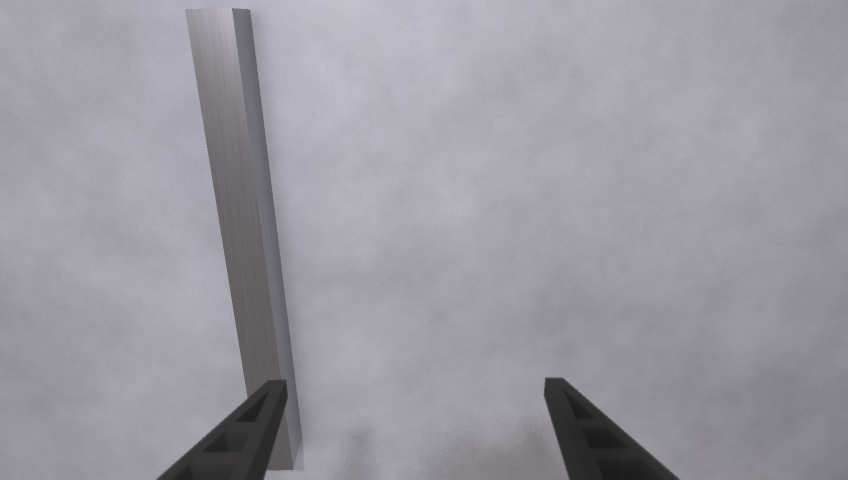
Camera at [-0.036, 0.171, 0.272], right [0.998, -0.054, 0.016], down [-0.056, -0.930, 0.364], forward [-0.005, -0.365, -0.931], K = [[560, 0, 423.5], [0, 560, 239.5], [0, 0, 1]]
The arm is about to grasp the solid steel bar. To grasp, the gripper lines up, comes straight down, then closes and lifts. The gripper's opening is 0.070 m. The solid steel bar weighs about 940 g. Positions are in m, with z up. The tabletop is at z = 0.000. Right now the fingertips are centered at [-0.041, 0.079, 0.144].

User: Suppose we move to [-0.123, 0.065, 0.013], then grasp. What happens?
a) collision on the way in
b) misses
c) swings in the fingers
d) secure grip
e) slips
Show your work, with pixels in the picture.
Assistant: Open fingertips: [183, 258] and [323, 258]
Their height above the table: 0.013 m
Way in: clear.
The fingers overlap it by 0.014 m from their tips.
Width at the pads: 0.018 m
Once gripped, the pads press on it head-on.
Weight: about 940 g
Center of mass: [255, 265], 0.004 m horizontally from the middle of where it's gripped
The pads can hold that.
Answer: d

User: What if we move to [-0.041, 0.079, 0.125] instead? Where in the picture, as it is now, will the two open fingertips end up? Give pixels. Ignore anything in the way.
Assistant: [301, 349] and [531, 347]

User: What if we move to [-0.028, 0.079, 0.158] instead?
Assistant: [328, 419] and [609, 416]
